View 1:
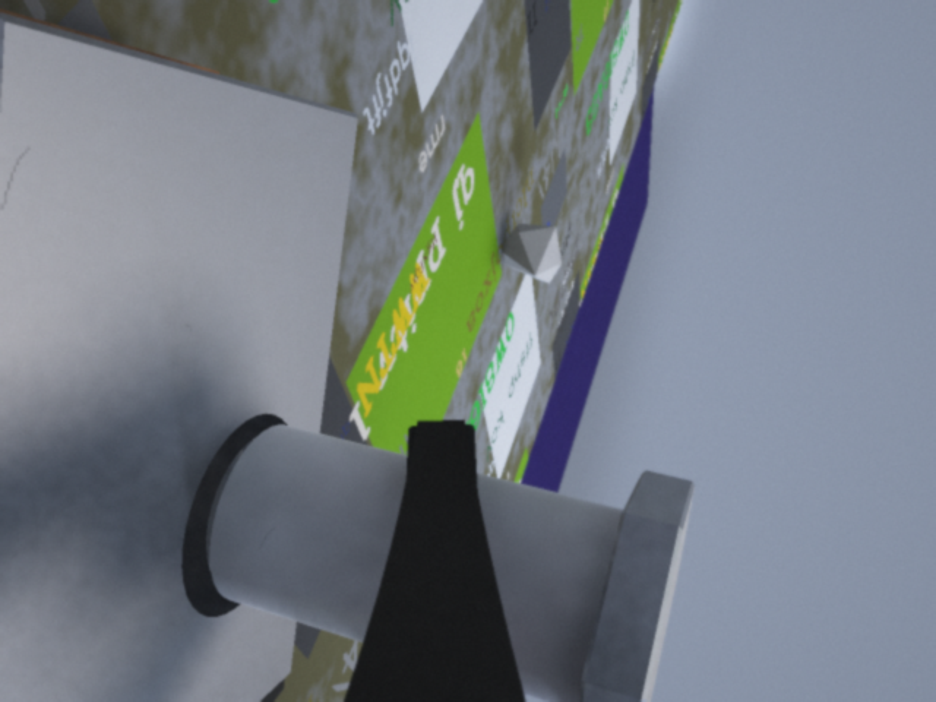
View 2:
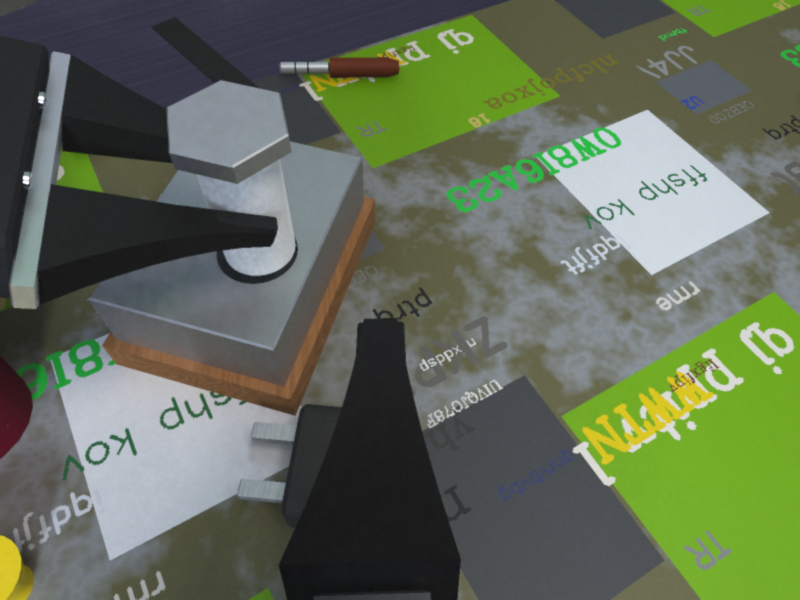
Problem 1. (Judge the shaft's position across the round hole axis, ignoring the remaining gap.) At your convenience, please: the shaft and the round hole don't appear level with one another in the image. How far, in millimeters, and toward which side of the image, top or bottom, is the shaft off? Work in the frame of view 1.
Toward the top, 1.0 mm
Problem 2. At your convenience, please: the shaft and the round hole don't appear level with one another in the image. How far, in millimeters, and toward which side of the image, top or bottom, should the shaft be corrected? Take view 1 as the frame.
Toward the bottom, 1.0 mm
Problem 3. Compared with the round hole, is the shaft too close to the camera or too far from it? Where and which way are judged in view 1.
Too far
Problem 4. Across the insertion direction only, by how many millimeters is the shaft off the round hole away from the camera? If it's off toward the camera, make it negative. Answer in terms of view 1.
+0.8 mm
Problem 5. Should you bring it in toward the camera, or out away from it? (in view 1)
In toward the camera
